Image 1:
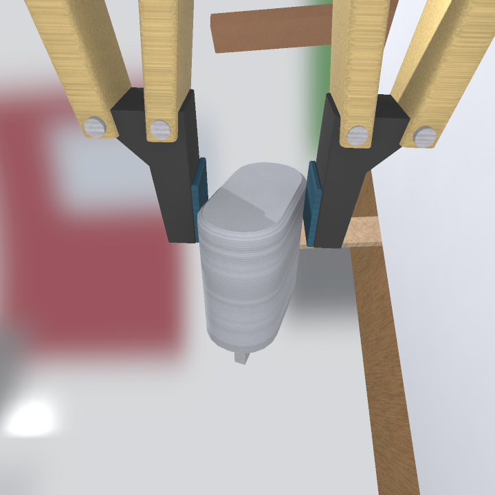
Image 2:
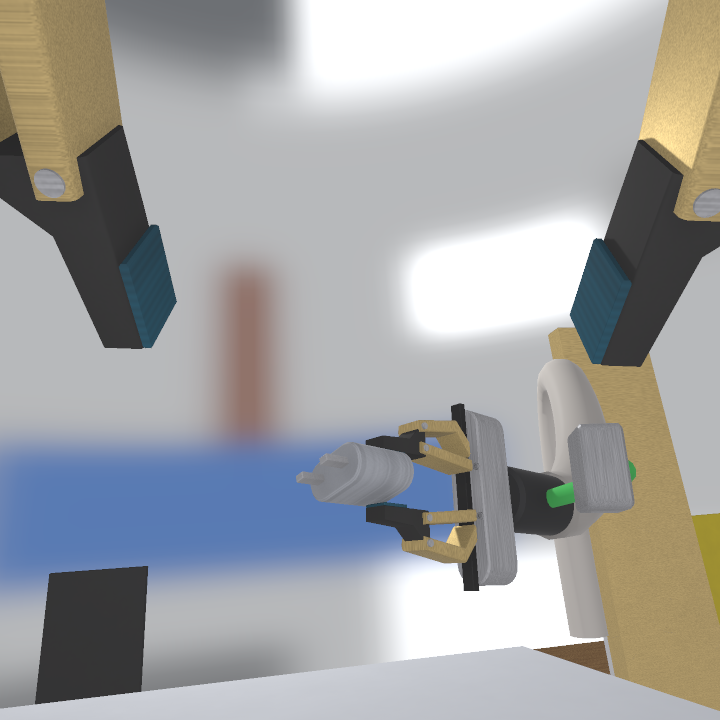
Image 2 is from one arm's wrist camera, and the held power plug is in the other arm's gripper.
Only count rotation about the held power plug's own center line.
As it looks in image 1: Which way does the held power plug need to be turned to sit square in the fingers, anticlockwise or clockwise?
Anticlockwise
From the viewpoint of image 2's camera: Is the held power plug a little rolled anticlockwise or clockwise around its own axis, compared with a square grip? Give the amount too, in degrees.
Anticlockwise, 18°
